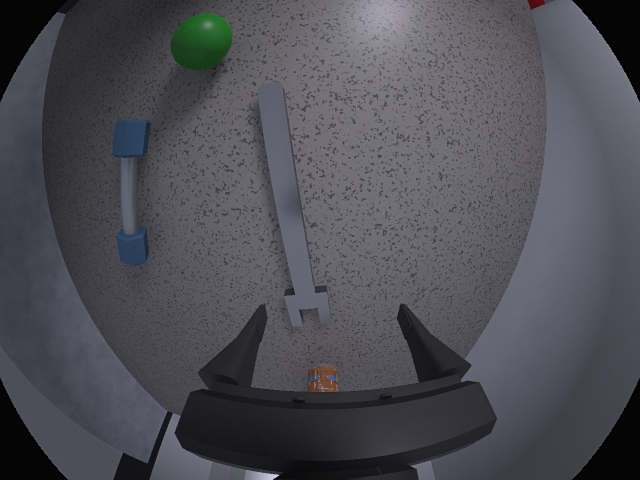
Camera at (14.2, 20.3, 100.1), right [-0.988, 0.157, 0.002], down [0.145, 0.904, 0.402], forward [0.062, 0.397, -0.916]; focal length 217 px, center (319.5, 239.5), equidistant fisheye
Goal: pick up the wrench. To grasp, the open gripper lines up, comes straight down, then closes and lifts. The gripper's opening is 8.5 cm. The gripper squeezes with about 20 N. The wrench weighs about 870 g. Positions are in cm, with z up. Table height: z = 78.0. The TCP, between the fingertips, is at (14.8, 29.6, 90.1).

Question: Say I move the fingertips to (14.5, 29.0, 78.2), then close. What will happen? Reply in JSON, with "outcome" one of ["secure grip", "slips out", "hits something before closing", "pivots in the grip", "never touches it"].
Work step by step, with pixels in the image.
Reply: Open fingertips: (290, 232) and (367, 233)
Their height above the table: 0.2 cm
Way in: a finger hits the wrench at (287, 230).
Answer: {"outcome": "hits something before closing"}

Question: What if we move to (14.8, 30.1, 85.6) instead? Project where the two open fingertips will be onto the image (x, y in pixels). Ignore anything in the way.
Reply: (279, 277) and (382, 278)

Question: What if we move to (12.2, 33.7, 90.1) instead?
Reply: (318, 348) and (425, 340)

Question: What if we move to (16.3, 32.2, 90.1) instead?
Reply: (257, 337) and (376, 339)

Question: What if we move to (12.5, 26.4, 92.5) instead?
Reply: (283, 290) and (455, 286)

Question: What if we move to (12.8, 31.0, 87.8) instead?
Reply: (304, 302) and (413, 299)

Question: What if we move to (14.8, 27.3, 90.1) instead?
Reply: (255, 281) and (400, 282)

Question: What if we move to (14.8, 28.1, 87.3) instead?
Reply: (268, 268) and (388, 269)

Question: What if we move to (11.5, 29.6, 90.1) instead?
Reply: (318, 306) and (442, 300)
